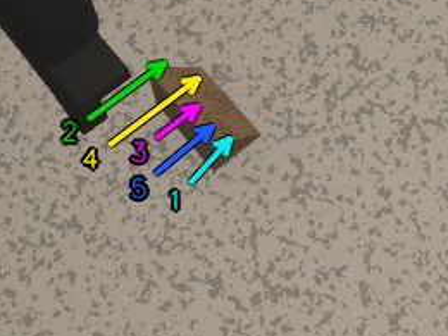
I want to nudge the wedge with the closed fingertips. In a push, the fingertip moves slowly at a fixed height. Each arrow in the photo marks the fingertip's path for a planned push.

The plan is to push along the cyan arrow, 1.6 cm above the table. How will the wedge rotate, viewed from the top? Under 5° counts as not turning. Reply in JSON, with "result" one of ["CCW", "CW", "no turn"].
{"result": "CCW"}
